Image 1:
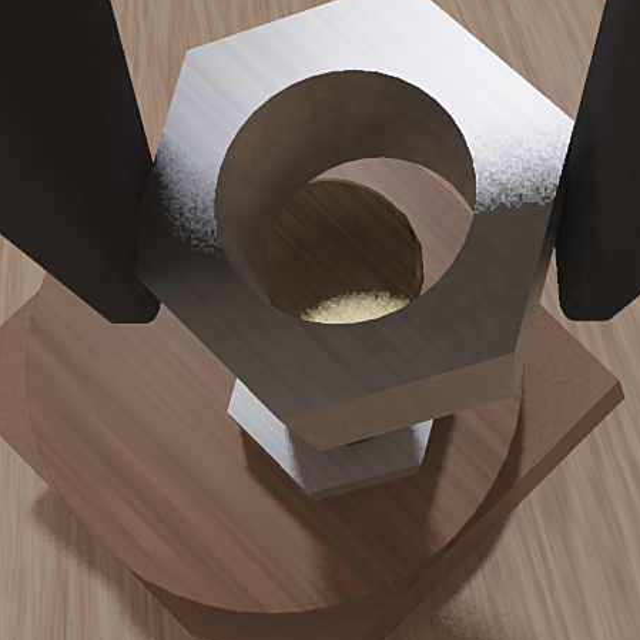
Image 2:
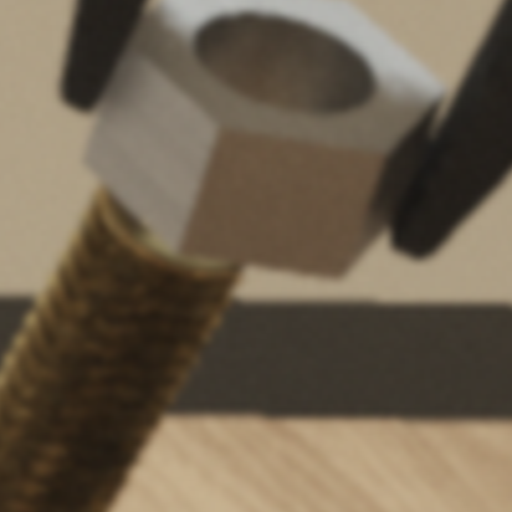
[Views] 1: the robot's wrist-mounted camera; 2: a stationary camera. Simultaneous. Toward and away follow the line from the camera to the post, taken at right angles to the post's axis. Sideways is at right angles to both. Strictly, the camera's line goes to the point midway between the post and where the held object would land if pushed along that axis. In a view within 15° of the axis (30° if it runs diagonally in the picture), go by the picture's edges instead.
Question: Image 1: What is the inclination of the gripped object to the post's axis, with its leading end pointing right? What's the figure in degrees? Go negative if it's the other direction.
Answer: 9

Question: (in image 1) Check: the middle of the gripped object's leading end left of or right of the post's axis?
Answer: Right

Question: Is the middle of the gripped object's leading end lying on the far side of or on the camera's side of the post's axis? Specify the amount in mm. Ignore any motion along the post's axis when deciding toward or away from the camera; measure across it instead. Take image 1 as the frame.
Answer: Camera's side, 2 mm
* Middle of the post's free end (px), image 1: (326, 267)
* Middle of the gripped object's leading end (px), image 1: (372, 263)
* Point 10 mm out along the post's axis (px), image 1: (324, 240)
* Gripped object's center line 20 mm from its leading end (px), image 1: (343, 196)
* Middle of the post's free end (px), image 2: (179, 214)
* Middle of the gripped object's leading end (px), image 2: (241, 189)
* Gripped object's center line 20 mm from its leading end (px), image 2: (283, 64)
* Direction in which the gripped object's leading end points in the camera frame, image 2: [-0.16, 0.77, 0.61]
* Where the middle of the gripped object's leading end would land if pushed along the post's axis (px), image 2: (213, 238)
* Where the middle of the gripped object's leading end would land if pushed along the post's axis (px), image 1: (372, 284)

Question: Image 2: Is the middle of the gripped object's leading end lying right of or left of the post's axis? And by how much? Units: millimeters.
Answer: Right, 6 mm
